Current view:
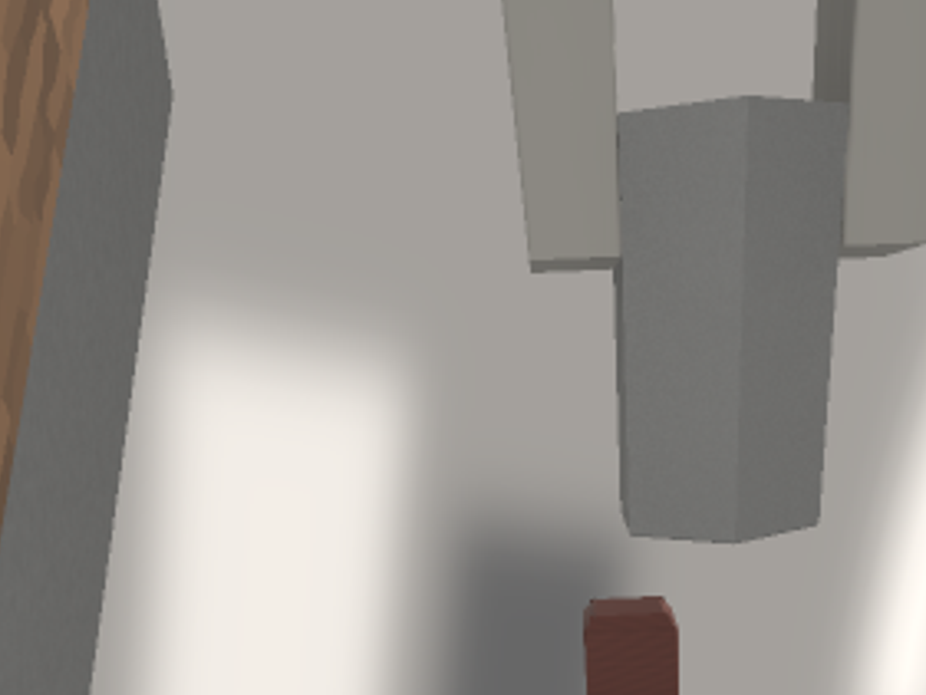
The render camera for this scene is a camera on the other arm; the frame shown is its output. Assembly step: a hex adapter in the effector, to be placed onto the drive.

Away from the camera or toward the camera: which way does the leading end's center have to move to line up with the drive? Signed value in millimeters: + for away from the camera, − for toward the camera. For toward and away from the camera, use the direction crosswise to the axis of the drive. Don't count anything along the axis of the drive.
+3.1

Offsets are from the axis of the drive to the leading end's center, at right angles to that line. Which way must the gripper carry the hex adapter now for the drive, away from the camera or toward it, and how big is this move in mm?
Away from the camera, 3.1 mm.

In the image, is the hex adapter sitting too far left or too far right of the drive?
Right

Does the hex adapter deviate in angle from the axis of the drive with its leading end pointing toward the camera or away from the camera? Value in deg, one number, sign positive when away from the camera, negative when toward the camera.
+3

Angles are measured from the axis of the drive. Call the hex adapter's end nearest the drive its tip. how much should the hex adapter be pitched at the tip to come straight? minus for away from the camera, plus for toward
+3°

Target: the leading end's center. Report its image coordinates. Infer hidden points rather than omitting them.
[715, 519]

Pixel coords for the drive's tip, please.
[628, 605]

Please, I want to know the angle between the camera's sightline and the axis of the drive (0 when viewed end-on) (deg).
75

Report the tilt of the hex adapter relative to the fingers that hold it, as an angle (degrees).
3

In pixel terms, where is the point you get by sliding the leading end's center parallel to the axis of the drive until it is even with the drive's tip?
[714, 609]

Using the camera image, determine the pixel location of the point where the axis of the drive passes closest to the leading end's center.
[625, 518]

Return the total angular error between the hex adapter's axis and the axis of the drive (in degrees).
3
